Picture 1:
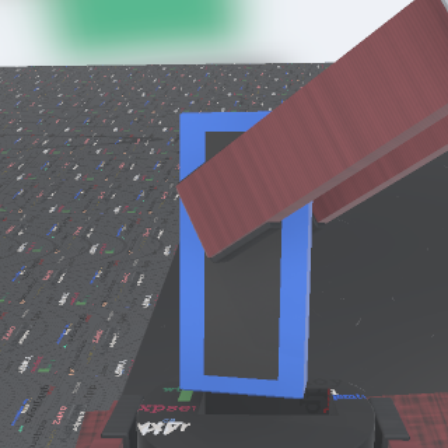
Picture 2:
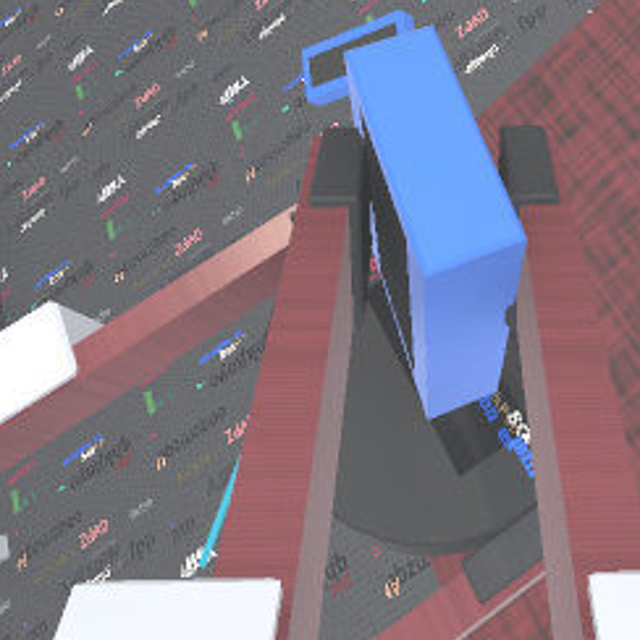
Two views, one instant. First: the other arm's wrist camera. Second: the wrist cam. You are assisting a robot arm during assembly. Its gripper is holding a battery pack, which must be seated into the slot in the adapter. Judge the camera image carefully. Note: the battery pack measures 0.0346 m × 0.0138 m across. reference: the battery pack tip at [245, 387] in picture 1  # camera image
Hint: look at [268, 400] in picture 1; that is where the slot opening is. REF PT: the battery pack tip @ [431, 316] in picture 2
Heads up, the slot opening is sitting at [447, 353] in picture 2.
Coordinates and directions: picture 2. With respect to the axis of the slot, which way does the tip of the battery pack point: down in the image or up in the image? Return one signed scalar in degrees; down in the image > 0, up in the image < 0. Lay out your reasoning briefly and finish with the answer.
Tip at [431, 316]
50 mm back along its center line: [429, 213]
If it were straight, that would be at [409, 223]
The difference has a component of 9.9 px up in the image
At about 6.29 px/mm, that's 9.9 / 6.29 = 1.6 mm
Its rear end leans asin(1.6 / 50) = 2° that way, so its tip points down in the image
So: +2
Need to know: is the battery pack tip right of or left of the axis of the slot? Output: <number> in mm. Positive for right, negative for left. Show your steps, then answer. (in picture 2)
Tip at [431, 316], slot at [447, 353]
Gap along the axis ≈ 4.0 mm
Pushed straight in, it lands at [432, 321]
Its miss has a component of 15.7 px left
Scale that way ≈ 5.01 px/mm
Offset = 15.7 / 5.01 = 3.1 mm
So: -3.1
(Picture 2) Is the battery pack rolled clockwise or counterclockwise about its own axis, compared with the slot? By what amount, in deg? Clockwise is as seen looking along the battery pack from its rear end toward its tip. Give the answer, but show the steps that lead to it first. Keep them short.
Across its tip, its midline runs from [401, 327] to [460, 304]
Matched to the slot, that would run from [403, 333] to [458, 299]
So it's rolled about 10° clockwise
So: clockwise, 10°
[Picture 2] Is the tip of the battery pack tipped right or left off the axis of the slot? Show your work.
Tip at [431, 316]
50 mm back along its center line: [429, 213]
If it were straight, that would be at [409, 223]
The difference has a component of 20.0 px right
At about 6.4 px/mm, that's 20.0 / 6.4 = 3.1 mm
Its rear end leans asin(3.1 / 50) = 4° that way, so its tip points left
So: left
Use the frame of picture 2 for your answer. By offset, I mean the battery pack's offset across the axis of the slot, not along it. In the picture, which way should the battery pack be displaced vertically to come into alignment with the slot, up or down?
Down
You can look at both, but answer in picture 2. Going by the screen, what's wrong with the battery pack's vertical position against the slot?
It's high
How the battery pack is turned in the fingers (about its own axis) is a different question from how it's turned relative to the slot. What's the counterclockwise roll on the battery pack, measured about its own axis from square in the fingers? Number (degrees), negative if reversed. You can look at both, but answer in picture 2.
+20
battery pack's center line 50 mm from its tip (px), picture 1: [247, 212]
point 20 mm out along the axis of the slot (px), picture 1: [269, 334]
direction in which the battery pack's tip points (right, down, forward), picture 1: [-0.02, 0.99, 0.12]
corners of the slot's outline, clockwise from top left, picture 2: [363, 291], [437, 246], [540, 420], [459, 477]
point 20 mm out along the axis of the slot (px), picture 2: [442, 324]
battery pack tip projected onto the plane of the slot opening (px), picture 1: [245, 400]
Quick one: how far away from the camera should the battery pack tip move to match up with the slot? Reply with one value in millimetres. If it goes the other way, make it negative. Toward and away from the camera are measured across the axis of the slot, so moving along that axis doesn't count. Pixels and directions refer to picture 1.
-0.3
